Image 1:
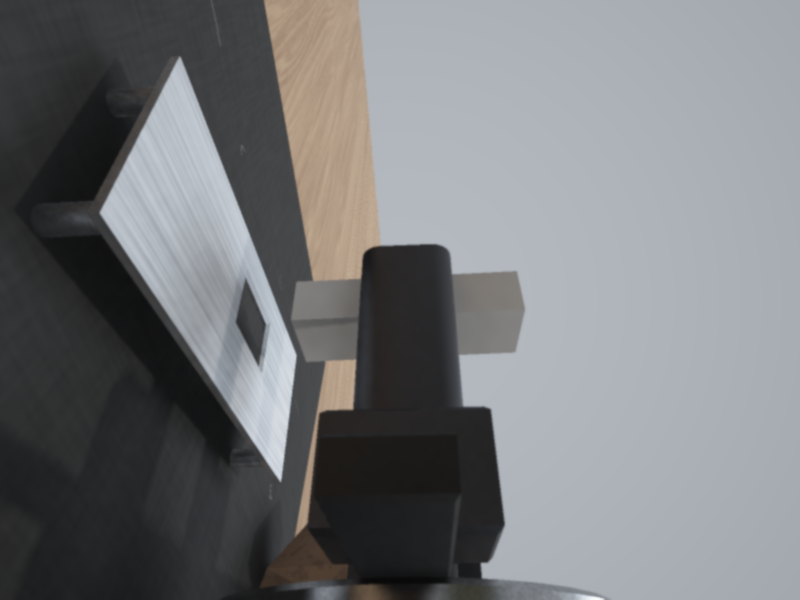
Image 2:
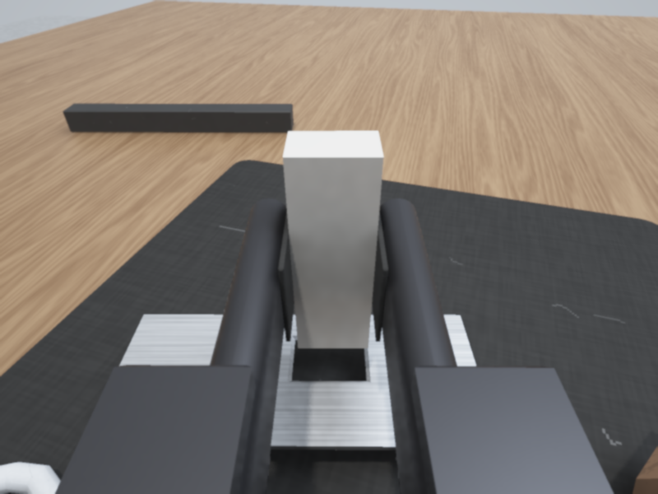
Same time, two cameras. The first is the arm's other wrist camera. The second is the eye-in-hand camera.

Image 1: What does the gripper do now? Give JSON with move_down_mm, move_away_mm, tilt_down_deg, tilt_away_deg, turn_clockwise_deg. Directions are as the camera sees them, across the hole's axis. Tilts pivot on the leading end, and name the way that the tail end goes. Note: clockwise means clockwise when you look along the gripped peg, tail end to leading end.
{"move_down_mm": -0.7, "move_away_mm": -0.9, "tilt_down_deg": 0, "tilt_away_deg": 0, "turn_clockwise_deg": 0}
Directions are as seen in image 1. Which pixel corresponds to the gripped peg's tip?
[301, 322]
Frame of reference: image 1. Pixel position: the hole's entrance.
[254, 322]
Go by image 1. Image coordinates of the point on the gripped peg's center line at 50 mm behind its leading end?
[494, 313]
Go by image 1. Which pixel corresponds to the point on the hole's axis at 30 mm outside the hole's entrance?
[370, 316]
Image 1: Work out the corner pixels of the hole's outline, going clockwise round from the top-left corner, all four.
[247, 274], [269, 323], [261, 368], [237, 321]
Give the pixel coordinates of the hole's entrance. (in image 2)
[329, 357]
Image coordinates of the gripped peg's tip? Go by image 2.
[333, 330]
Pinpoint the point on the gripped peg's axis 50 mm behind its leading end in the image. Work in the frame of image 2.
[333, 169]
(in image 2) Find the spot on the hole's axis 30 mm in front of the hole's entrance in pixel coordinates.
[328, 283]
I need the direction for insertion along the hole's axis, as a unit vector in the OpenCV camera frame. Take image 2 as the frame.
[0.01, 0.79, 0.61]
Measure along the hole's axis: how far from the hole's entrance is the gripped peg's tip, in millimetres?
12 mm
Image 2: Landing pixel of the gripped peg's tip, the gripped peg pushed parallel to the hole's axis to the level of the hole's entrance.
[333, 357]
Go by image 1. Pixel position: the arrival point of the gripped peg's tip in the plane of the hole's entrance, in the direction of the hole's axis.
[256, 325]
